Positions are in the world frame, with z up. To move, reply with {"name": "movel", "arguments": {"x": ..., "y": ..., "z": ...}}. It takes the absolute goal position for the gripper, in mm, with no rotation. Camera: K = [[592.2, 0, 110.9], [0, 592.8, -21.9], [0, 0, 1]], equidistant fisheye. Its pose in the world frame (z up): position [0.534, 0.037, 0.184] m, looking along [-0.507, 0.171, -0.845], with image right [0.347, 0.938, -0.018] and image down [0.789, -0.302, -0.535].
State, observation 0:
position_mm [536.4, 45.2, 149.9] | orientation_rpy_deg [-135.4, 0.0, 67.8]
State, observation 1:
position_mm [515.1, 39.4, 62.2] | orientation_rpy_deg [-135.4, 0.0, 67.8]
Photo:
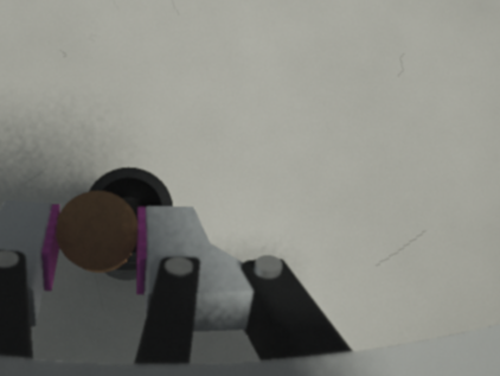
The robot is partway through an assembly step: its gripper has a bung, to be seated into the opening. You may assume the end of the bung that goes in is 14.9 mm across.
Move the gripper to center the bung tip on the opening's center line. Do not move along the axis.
{"name": "movel", "arguments": {"x": 509.2, "y": 48.4, "z": 62.2}}
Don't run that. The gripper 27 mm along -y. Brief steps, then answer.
Now at [515.1, 39.4, 62.2]
Move by [0.0, -27.0, 0.0]
x: 515.1 + 0.0 = 515.1
y: 39.4 - 27.0 = 12.4
z: 62.2 + 0.0 = 62.2
Answer: {"name": "movel", "arguments": {"x": 515.1, "y": 12.4, "z": 62.2}}
